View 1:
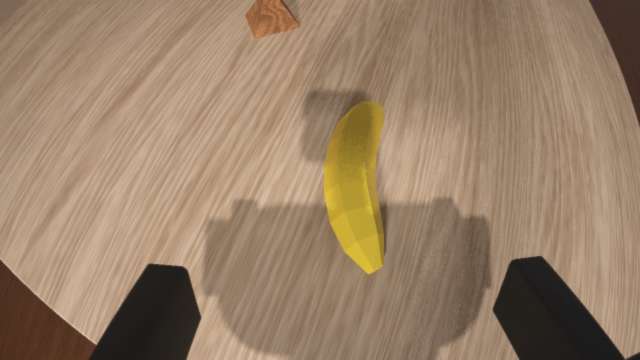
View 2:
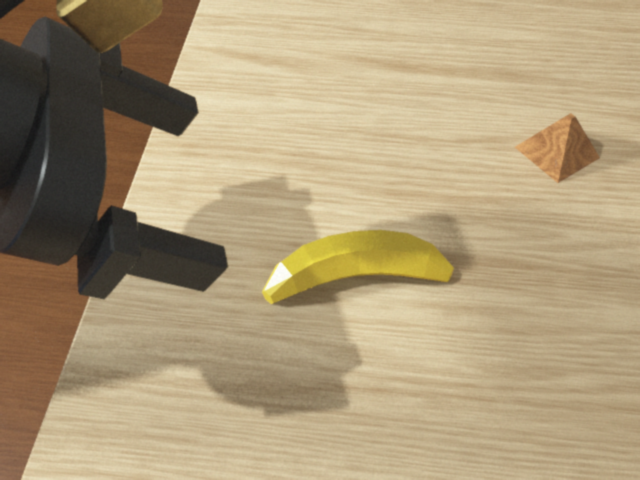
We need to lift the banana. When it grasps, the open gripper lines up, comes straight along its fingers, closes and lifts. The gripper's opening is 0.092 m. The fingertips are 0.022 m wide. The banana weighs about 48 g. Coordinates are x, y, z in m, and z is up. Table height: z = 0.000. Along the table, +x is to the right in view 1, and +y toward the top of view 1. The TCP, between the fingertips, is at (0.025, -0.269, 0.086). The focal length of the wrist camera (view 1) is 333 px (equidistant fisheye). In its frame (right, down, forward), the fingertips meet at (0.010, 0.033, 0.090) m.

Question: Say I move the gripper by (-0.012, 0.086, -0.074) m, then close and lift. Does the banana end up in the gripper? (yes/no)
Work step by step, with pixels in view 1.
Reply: Open fingertips: (239, 164) and (393, 163)
Their height above the table: 0.012 m
Way in: clear.
The fingers overlap it by 0.033 m from their tips.
Width at the pads: 0.029 m
Once gripped, the pads press on it head-on.
Weight: about 48 g
Center of mass: (356, 170)
The pads can hold that.
Answer: yes
